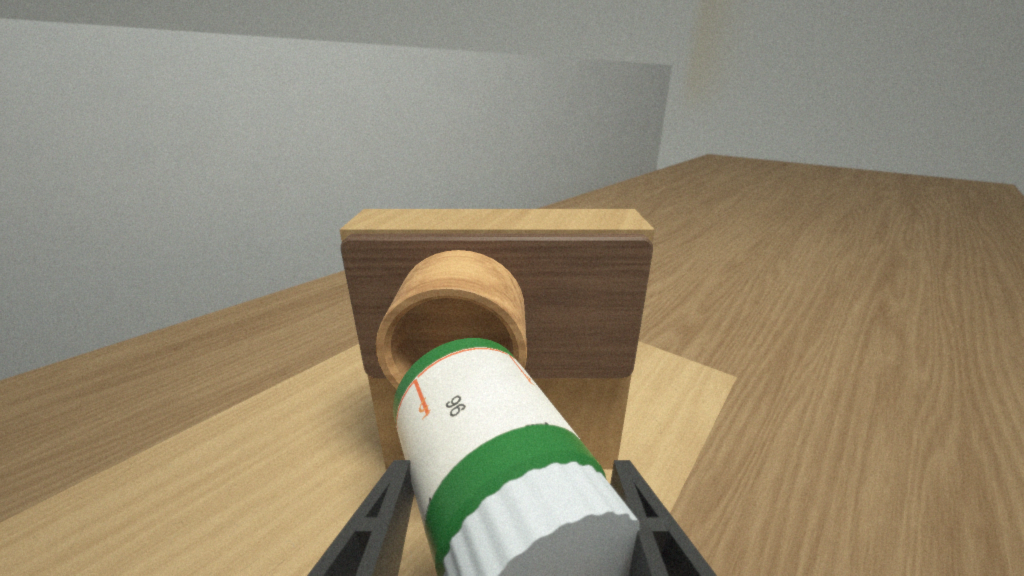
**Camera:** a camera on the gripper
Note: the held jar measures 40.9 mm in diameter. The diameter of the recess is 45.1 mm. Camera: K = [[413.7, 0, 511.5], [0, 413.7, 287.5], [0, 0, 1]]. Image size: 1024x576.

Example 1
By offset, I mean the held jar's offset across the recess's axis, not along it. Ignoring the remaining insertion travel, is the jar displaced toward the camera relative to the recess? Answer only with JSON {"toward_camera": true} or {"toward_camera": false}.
{"toward_camera": true}
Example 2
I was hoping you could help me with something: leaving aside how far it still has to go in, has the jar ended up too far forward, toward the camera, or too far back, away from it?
forward
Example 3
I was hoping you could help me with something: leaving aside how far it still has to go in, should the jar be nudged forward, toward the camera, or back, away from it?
back
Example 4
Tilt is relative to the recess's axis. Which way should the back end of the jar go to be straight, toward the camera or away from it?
Away from the camera, by 7.1°.
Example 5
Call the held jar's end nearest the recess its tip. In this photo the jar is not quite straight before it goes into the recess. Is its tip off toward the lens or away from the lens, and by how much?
Away from the lens, 7.1°
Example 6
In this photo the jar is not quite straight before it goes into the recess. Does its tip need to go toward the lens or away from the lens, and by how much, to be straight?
Toward the lens, 7.1°
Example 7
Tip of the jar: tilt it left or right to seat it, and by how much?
Right by 23.3°
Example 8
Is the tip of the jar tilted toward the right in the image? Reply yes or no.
no
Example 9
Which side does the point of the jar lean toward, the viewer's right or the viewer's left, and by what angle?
The viewer's left, 23.3°
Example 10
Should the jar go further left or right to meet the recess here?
left
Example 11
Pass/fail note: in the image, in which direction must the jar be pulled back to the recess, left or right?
Left
